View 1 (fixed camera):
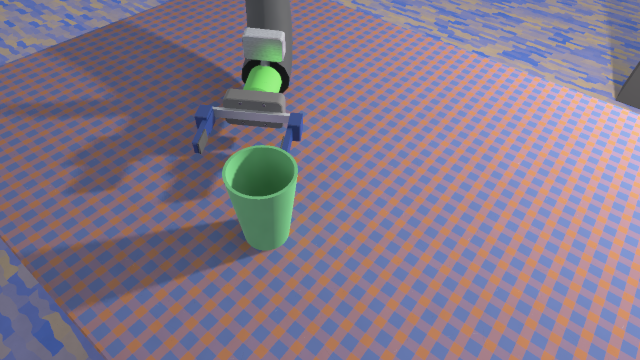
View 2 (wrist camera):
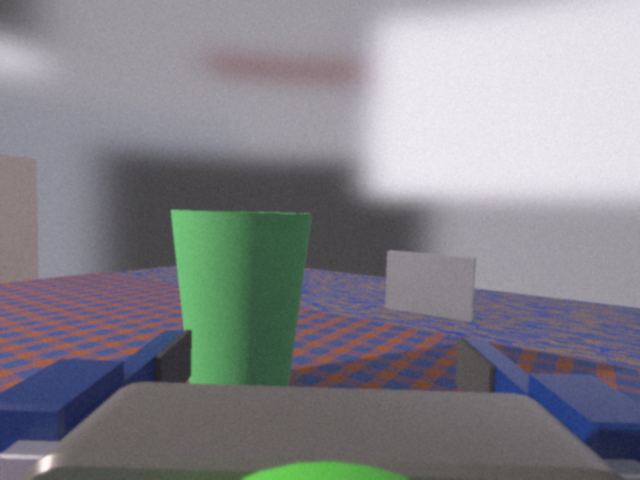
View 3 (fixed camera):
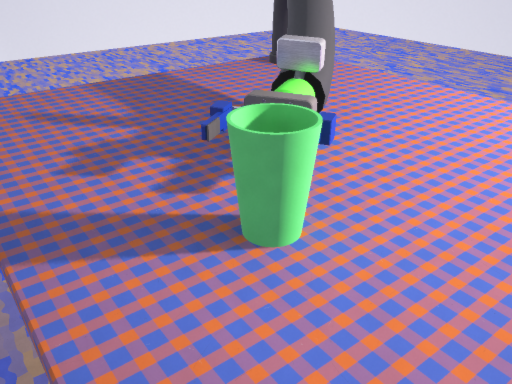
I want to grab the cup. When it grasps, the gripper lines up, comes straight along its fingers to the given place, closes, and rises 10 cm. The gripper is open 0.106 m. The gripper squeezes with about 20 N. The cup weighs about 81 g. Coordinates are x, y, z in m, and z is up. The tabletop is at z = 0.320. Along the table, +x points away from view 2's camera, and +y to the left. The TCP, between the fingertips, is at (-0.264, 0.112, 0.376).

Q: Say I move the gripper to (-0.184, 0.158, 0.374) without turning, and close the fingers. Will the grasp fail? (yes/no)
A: no
